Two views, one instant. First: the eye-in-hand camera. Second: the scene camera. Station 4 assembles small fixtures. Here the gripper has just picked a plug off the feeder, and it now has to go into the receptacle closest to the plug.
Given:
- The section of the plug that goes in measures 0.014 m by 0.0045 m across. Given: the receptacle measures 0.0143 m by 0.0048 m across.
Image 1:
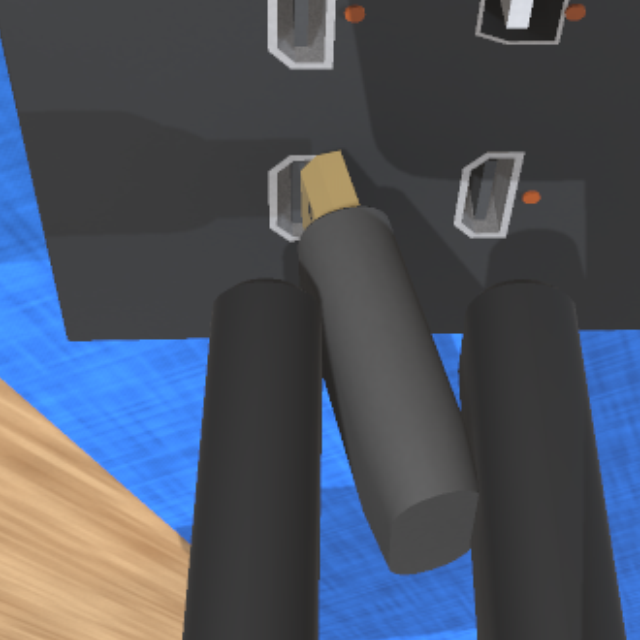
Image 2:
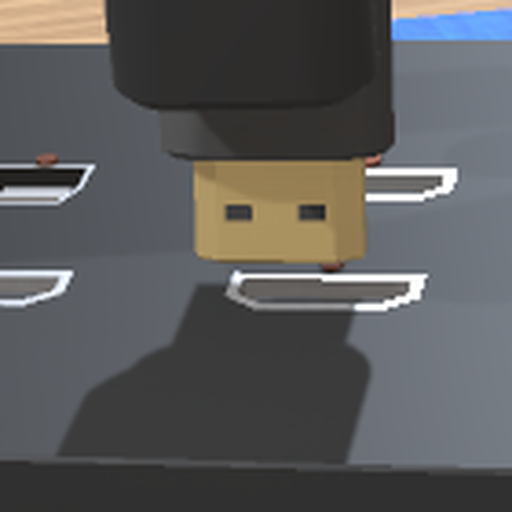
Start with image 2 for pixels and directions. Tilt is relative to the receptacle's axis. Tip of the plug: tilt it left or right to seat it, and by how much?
Right by 2.8°
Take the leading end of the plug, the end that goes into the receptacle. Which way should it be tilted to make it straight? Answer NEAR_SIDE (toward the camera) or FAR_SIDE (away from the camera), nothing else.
FAR_SIDE
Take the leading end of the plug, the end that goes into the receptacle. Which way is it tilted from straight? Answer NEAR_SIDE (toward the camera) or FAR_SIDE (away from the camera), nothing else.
NEAR_SIDE
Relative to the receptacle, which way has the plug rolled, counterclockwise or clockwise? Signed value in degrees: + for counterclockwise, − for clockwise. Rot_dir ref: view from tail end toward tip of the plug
2.2
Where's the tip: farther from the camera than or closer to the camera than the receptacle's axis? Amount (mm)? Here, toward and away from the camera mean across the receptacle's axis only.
farther, 3 mm
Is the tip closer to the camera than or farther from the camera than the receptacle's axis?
farther
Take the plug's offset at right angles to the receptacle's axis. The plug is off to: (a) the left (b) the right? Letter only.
a
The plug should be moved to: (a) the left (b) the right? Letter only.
b
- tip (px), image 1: [320, 192]
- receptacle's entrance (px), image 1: [297, 199]
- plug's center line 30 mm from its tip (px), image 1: [402, 439]
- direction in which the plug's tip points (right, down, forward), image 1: [-0.27, -0.68, 0.69]
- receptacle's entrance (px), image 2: [323, 291]
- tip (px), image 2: [280, 257]
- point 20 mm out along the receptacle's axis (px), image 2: [305, 67]
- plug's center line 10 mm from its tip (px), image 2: [276, 139]
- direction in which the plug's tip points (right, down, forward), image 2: [0.04, 0.99, 0.14]
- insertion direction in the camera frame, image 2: [0.11, 0.93, 0.35]
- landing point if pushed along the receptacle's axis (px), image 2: [282, 278]
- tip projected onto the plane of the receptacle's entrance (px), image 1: [319, 178]
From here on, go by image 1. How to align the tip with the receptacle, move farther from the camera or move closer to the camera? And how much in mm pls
farther, 4 mm
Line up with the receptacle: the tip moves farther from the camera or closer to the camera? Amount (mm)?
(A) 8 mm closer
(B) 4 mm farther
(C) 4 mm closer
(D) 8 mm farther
B
